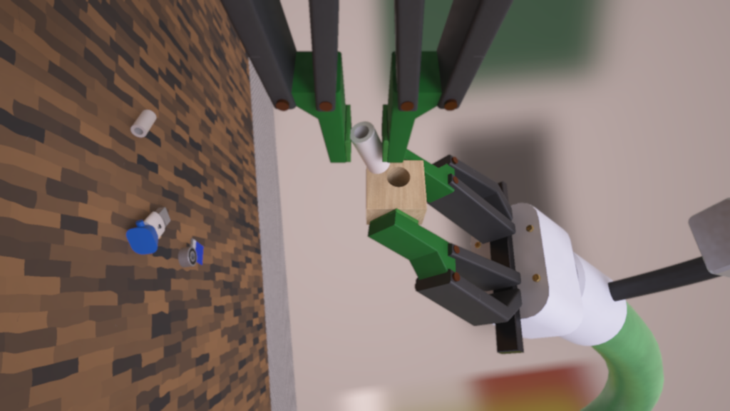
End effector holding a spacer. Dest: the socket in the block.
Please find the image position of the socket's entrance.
(398, 176)
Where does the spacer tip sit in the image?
(378, 163)
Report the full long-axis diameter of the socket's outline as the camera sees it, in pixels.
24 px
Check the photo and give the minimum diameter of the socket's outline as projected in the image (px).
20 px
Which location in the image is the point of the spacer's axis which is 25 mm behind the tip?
(362, 133)
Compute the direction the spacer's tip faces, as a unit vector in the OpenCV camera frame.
[0.31, 0.42, 0.86]
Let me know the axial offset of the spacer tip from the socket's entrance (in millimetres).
7.3 mm
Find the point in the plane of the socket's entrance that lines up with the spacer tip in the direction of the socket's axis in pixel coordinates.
(378, 171)
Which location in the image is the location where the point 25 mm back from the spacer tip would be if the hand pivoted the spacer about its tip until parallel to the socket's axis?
(380, 131)
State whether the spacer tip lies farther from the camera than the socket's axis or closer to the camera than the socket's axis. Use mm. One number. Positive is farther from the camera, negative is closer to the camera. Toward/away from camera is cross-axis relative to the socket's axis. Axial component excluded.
2.1
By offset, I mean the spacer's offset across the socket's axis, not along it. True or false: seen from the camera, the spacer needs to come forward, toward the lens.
True
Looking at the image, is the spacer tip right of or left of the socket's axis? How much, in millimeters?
left, 10.5 mm
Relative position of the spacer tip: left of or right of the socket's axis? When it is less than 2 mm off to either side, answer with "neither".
left
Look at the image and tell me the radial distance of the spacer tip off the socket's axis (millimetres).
10.7 mm
